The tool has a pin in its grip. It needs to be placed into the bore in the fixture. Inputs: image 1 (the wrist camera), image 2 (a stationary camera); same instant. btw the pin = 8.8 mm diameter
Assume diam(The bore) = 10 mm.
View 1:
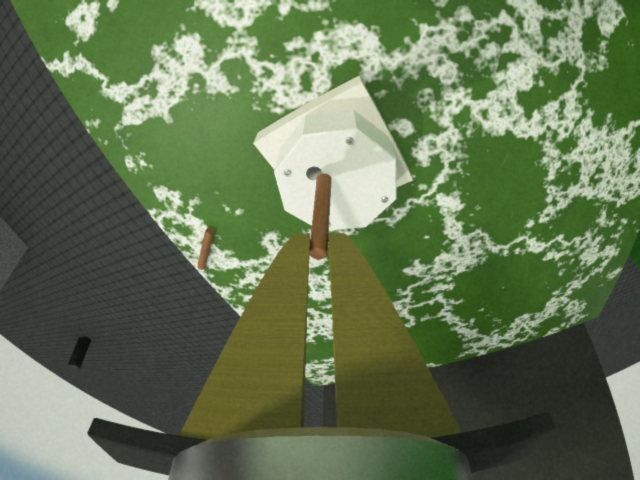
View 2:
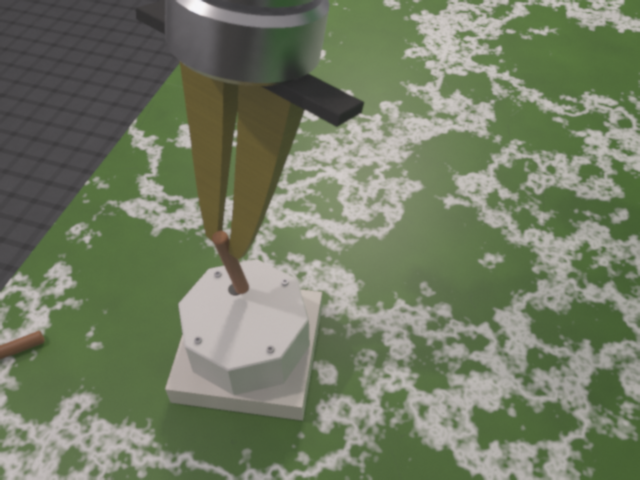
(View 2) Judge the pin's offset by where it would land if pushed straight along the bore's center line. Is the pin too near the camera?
Yes
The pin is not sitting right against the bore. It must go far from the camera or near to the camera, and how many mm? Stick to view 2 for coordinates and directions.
Far from the camera, by 4.3 mm.
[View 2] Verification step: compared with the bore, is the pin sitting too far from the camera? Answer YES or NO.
NO
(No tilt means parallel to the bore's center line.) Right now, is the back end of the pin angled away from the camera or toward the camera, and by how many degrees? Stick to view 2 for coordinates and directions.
Toward the camera, 3 degrees
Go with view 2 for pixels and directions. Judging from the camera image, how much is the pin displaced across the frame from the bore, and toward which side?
4.0 mm toward the right
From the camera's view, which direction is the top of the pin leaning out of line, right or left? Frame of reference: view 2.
Left
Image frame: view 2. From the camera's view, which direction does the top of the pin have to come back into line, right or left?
Right
